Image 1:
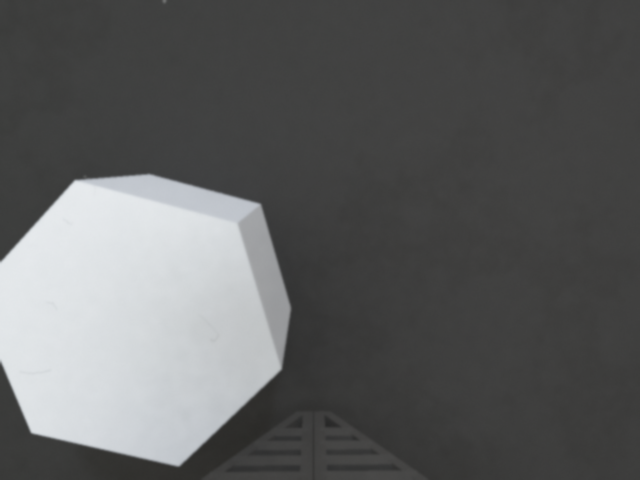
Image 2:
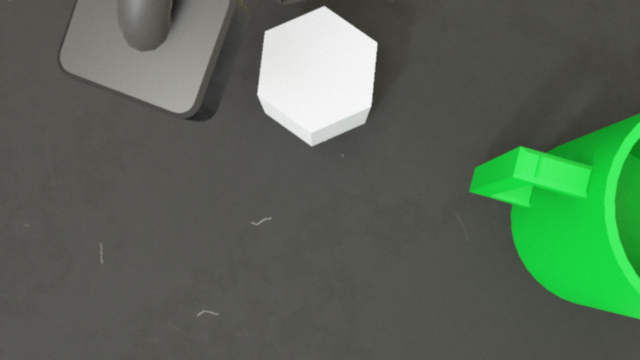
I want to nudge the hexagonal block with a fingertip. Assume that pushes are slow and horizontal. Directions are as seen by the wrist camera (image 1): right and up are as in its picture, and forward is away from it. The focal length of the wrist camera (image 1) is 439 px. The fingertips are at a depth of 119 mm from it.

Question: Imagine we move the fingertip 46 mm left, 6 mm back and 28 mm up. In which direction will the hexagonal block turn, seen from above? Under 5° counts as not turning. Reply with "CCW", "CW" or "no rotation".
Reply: CW
